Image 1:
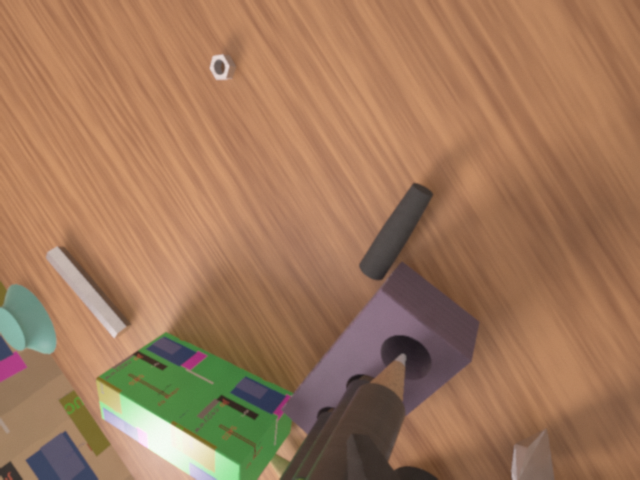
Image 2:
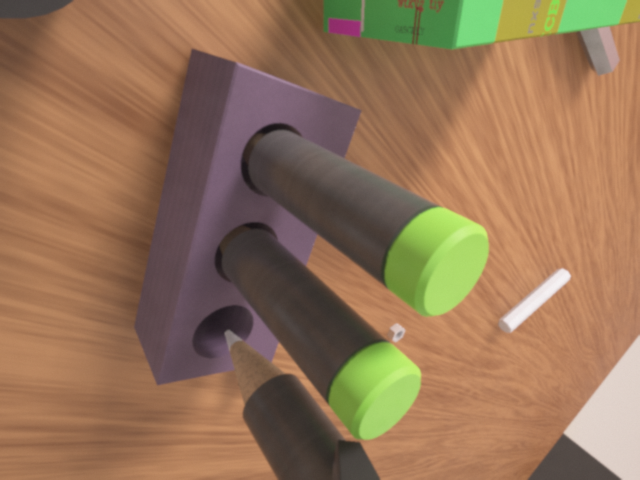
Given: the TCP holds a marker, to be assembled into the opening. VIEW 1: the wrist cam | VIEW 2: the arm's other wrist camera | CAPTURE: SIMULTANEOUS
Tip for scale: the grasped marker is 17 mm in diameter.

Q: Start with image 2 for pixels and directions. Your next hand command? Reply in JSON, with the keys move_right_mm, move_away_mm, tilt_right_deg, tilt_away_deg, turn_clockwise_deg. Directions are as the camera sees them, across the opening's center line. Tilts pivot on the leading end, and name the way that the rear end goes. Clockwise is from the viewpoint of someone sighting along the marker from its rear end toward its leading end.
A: {"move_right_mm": -0.7, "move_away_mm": -0.8, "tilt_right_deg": 0, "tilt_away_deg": 0, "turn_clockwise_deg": 0}

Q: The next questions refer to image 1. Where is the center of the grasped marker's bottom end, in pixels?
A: (403, 355)

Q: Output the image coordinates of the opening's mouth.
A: (405, 357)

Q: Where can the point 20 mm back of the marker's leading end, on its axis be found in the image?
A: (387, 389)

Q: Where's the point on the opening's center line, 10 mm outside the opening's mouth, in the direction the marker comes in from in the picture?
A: (398, 373)

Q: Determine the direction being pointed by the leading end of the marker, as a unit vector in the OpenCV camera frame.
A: [0.45, -0.32, 0.84]

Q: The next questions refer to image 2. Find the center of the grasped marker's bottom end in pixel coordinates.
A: (227, 332)

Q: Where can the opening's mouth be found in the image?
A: (224, 332)

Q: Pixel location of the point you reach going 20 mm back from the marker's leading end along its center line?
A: (257, 377)

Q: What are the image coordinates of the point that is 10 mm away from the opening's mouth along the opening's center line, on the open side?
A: (238, 353)

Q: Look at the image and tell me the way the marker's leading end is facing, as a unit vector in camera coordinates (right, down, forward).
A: [-0.57, -0.45, 0.68]

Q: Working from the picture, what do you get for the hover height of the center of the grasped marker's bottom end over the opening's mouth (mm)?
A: 0

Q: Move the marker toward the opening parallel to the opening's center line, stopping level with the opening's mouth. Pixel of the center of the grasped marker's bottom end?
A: (227, 332)

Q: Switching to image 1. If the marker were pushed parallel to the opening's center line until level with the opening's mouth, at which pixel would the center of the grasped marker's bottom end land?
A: (403, 355)
